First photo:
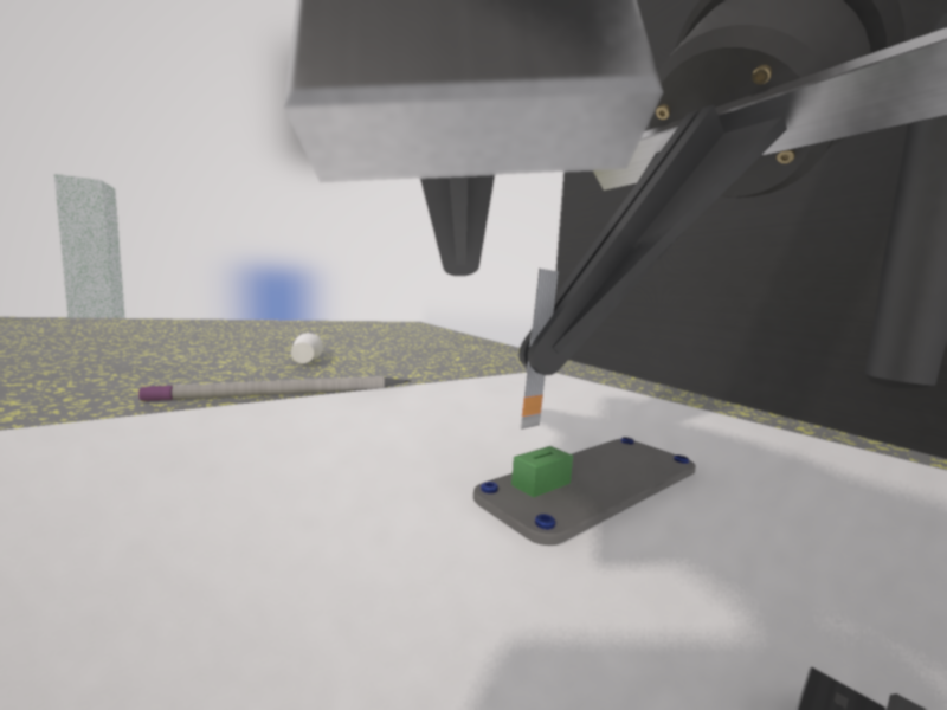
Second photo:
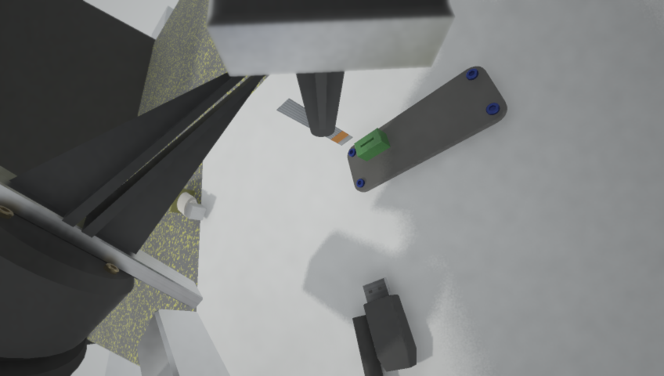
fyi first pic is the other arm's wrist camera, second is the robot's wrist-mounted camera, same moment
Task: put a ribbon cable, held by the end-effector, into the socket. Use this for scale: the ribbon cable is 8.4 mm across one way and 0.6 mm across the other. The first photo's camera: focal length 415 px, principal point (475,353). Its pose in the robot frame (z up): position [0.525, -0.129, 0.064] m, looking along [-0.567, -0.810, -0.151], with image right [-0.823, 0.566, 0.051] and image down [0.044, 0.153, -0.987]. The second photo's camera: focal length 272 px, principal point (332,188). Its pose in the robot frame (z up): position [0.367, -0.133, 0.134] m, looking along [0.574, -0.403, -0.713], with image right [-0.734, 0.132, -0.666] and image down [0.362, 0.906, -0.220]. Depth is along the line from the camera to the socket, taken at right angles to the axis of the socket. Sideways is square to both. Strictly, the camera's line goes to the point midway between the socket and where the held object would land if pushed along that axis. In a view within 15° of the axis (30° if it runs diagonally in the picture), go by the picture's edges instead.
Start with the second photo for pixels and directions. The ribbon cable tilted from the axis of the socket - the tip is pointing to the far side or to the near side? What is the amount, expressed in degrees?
2 degrees to the far side

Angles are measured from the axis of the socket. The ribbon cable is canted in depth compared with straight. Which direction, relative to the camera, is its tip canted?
Away from the camera

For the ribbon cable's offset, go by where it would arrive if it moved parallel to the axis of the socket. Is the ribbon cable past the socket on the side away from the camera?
Yes

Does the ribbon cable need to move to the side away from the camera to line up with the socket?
No

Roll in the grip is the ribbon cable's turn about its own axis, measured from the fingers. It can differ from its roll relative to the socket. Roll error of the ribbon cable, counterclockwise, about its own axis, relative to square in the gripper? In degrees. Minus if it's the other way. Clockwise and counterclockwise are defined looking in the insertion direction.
13

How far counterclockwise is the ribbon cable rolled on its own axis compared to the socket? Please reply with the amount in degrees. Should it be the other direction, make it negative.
3
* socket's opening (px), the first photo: (543,455)
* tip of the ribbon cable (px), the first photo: (530,427)
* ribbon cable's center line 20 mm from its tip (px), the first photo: (537,363)
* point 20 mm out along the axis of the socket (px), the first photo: (548,394)
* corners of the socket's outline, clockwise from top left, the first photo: (532,457), (551,451), (554,452), (535,458)
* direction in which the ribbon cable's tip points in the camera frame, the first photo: [-0.09, 0.98, 0.15]
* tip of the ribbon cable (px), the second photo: (347,141)
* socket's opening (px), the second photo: (366,142)
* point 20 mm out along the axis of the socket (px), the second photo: (345,129)
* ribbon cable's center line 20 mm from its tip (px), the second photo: (323,128)
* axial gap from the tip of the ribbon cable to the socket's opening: 1.02 cm
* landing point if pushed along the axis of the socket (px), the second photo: (357,147)
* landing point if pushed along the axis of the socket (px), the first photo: (527,458)

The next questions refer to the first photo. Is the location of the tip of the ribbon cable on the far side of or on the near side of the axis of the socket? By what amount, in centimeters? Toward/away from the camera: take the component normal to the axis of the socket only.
0.46 cm to the near side
